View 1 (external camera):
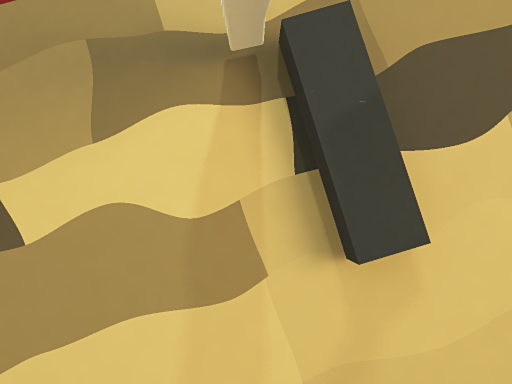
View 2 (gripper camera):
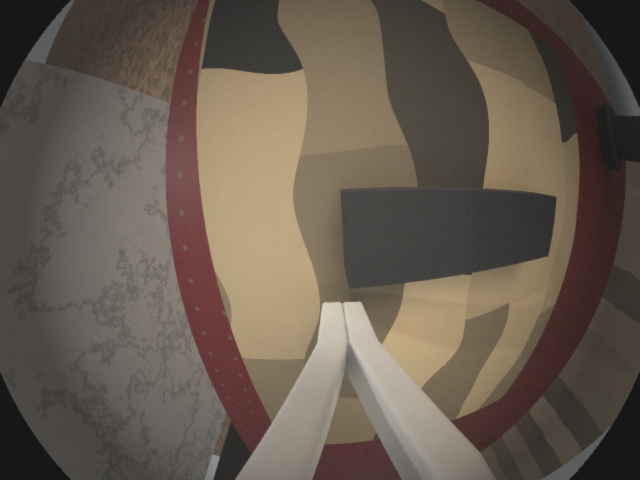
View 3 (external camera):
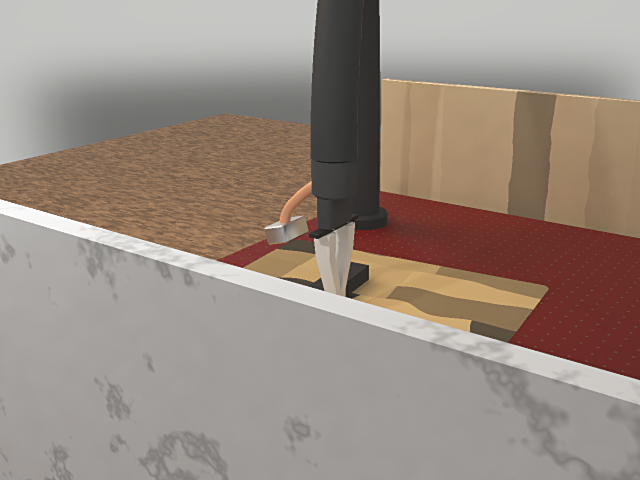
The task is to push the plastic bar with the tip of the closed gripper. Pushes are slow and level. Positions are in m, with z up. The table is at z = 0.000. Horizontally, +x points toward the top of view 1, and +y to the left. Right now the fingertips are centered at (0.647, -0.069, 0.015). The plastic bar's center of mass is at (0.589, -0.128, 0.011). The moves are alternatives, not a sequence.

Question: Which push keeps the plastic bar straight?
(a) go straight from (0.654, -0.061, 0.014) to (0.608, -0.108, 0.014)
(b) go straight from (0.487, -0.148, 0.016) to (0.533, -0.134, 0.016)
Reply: (b)

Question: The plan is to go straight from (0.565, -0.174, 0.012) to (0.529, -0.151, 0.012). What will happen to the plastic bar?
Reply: It slides, and turns clockwise by about 15° (seen from above).

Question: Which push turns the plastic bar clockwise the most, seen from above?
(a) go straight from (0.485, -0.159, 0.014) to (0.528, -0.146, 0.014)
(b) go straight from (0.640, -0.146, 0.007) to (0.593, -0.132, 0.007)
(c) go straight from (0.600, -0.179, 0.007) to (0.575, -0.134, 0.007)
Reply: (c)

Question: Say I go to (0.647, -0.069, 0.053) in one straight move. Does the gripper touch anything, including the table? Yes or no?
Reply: No

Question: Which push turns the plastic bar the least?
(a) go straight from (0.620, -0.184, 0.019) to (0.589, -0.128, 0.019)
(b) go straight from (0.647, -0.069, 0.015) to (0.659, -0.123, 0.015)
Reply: (a)

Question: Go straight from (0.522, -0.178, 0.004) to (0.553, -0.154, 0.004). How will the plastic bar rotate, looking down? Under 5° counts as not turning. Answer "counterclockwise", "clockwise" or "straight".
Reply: clockwise

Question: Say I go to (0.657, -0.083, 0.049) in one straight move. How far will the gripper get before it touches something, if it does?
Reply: All the way

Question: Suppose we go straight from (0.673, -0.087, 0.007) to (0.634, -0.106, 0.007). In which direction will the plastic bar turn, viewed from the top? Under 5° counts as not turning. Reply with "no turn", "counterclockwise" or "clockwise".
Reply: no turn

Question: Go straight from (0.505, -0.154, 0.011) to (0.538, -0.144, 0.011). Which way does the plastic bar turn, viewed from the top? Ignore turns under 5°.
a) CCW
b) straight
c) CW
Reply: b

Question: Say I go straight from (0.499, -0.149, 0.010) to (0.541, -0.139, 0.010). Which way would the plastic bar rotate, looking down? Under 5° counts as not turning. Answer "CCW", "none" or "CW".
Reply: none
